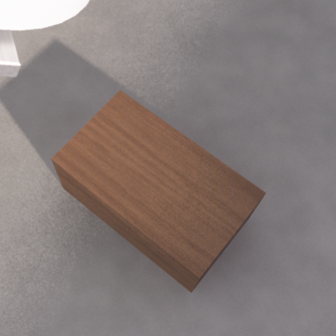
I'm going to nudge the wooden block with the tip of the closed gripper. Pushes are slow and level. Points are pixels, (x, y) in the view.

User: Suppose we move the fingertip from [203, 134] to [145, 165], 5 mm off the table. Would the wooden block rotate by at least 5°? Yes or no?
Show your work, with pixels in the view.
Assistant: In the view, it goes mostly left.
The center of mass is at [155, 190]. Projected to the push's height, it's at [154, 200].
The push's line passes above the center of mass.
Pushing left, above the center of mass, turns it counterclockwise.
Answer: Yes
